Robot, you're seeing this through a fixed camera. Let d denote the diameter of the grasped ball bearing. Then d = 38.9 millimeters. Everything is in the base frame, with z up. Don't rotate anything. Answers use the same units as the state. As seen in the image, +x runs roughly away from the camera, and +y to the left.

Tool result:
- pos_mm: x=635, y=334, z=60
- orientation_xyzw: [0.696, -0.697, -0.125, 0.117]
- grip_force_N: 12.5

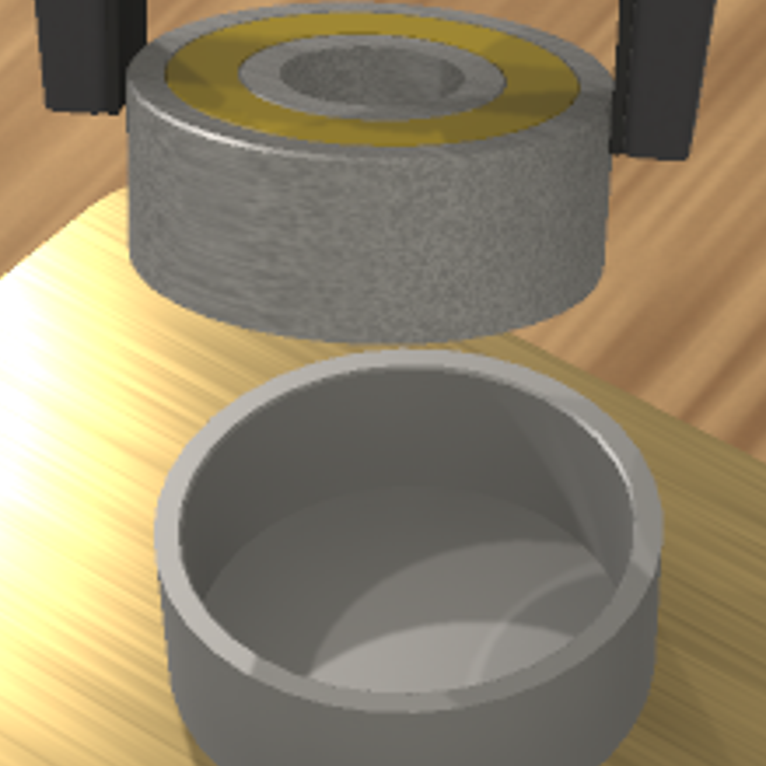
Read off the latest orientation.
[0.696, -0.697, -0.125, 0.117]
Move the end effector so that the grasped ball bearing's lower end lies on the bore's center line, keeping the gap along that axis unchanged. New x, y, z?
x=629, y=330, z=60
